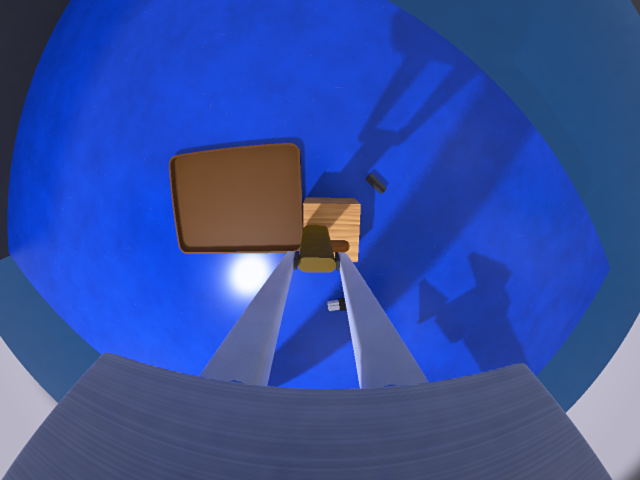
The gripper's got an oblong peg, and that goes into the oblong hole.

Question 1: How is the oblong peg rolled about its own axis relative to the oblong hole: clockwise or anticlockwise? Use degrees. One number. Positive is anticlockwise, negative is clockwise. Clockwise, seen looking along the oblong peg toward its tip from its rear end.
-1
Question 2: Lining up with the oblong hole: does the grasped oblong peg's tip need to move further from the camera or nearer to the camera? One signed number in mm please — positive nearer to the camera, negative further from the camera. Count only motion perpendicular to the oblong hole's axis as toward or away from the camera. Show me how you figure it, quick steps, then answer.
Tip at (315, 230), oblong hole at (336, 246)
Gap along the axis ≈ 7.2 mm
Pushed straight in, it lands at (315, 228)
Its miss has a component of 19.7 px nearer to the camera
Scale that way ≈ 0.94 px/mm
Offset = 19.7 / 0.94 = 21.0 mm
Final answer: -21.0
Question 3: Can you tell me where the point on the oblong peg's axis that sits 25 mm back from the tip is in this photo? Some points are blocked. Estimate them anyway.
(315, 237)
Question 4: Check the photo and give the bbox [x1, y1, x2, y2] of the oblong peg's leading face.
[303, 225, 328, 235]
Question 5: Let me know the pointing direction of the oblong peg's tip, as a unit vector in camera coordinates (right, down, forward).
[-0.03, -0.28, 0.96]
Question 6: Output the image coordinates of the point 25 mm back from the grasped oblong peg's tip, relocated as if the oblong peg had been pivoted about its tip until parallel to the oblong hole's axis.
(315, 237)
